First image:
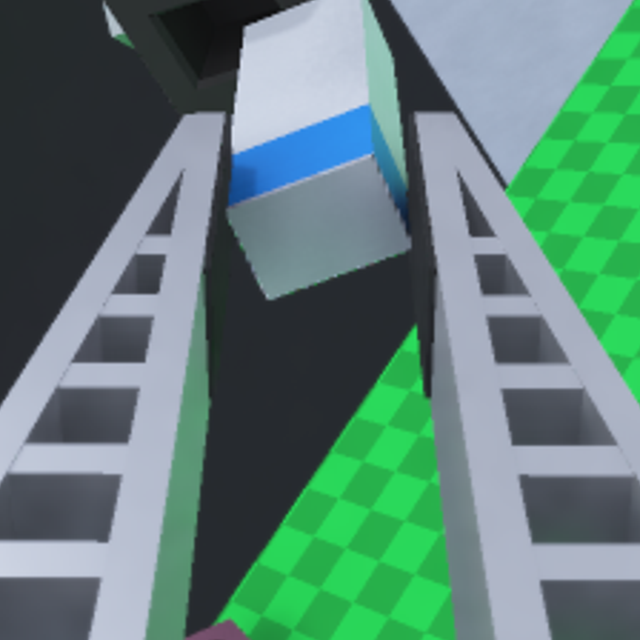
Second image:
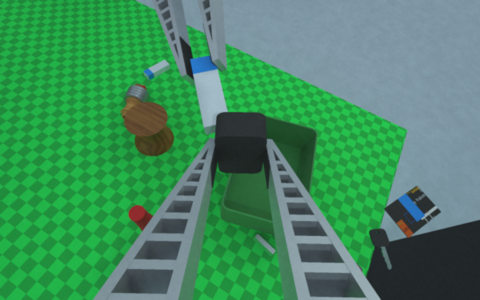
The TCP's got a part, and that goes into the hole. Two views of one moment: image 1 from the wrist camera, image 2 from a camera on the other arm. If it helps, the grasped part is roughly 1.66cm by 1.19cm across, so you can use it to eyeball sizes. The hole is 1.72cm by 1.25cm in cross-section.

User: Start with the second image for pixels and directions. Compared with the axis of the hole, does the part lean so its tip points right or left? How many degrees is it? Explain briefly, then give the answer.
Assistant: Tip at (217, 128)
50 mm back along its center line: (203, 64)
If it were straight, that would be at (221, 72)
The difference has a component of 17.5 px left
At about 1.4 px/mm, that's 17.5 / 1.4 = 12.5 mm
Its rear end leans asin(12.5 / 50) = 14° that way, so its tip points right
So: right, 14 degrees

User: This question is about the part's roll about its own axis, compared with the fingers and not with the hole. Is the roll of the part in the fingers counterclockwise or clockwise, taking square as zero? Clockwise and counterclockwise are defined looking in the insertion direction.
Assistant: counterclockwise

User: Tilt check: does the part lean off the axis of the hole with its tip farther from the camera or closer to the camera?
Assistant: farther

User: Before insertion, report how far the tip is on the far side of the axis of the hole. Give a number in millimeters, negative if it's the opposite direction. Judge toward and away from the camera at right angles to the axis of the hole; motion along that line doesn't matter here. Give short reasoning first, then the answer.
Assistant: The second image: tip at (217, 128), hole at (239, 134)
The first image: tip at (319, 42), hole at (229, 35)
Let g be the gap along the axis, d the offset away from the second image's camera, and s the offset to the right in the second image
s ≈ -14.0 mm
In the second image it looks 3.6 mm out along the axis: 0.84 g - 0.55 d - 0.03 s = 3.6
In the first image it looks -2.8 mm out along the axis: 0.63 g + 0.55 d + 0.55 s = -2.8
Solving: g = 5.5 mm, d = 2.6 mm
So: 2.6

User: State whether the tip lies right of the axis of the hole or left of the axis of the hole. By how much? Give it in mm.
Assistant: left, 14.0 mm

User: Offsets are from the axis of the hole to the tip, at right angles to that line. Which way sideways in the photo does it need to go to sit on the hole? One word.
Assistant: right
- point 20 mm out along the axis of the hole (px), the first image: (201, 128)
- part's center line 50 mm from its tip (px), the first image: (318, 222)
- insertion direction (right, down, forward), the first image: [0.15, -0.68, 0.72]
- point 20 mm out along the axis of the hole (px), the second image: (240, 109)
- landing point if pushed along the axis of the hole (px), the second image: (217, 135)
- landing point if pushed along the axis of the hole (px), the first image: (324, 17)

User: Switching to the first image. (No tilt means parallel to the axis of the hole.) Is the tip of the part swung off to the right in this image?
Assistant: No.

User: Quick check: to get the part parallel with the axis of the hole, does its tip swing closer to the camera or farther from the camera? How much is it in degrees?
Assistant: closer, 17 degrees

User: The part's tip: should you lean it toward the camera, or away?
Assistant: toward
